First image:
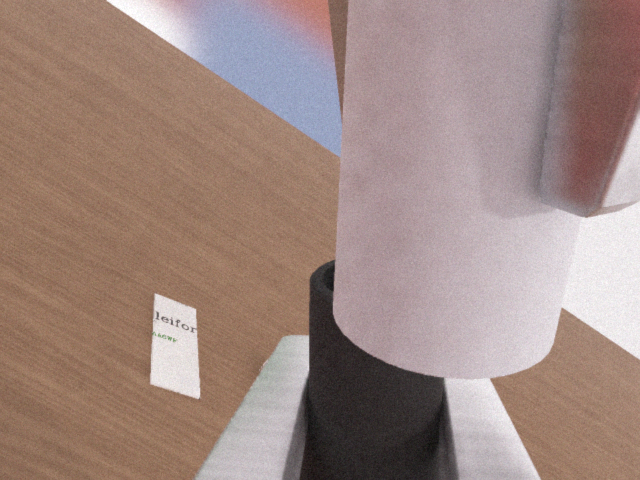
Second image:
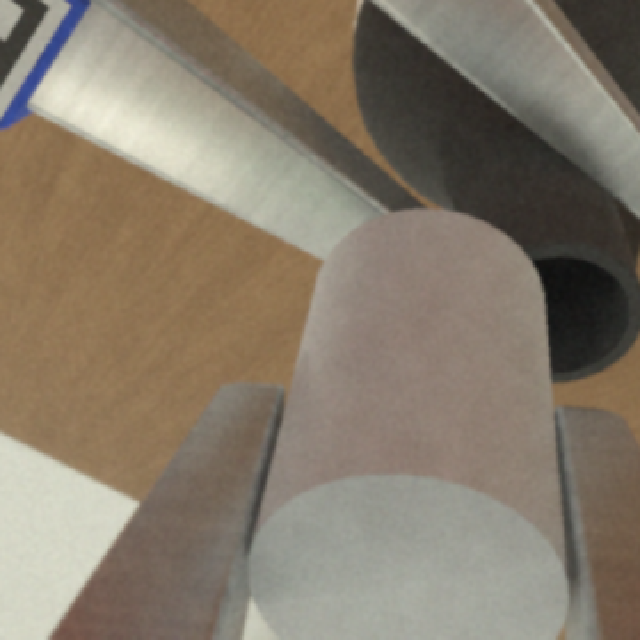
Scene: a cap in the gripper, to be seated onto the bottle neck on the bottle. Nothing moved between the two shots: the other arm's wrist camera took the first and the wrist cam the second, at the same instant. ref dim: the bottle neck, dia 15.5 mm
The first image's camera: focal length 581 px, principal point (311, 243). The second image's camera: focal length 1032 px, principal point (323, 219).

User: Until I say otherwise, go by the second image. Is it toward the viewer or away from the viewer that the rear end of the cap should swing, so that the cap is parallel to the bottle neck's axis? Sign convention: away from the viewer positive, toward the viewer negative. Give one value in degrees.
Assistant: 1
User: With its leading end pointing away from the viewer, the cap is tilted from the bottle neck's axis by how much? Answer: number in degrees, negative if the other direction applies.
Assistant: 1
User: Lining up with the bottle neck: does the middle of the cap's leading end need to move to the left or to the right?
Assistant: right
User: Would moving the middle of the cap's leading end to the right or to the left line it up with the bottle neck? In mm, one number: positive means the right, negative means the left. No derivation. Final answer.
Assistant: 10.7
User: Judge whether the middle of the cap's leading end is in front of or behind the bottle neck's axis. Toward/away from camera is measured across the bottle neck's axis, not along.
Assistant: in front
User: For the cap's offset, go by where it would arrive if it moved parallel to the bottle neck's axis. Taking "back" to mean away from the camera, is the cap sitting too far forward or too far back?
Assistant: too far forward
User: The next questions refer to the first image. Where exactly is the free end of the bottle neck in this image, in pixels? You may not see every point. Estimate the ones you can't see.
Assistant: (380, 278)
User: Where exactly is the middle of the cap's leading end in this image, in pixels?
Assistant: (439, 316)
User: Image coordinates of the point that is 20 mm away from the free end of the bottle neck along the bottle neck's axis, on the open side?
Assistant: (389, 90)
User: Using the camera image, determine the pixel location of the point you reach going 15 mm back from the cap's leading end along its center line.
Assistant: (460, 157)
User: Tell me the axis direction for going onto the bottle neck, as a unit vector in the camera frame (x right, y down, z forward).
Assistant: [-0.01, 0.94, 0.34]
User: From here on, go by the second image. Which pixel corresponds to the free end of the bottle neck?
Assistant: (555, 317)
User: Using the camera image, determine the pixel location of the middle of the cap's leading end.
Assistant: (427, 305)
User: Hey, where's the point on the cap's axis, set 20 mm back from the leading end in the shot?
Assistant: (414, 471)
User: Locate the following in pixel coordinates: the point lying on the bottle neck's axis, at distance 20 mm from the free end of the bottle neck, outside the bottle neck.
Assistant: (588, 487)
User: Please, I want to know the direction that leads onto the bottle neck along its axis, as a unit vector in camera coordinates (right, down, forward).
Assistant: [0.07, -0.52, 0.85]
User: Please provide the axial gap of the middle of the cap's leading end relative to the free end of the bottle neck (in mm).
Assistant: 0.7
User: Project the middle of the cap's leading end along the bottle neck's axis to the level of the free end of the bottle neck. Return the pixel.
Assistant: (427, 300)
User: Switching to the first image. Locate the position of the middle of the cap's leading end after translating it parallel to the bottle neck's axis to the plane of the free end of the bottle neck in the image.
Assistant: (438, 323)
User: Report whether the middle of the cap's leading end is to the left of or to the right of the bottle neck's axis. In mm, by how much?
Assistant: 6.1 mm right
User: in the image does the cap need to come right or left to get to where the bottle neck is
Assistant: left
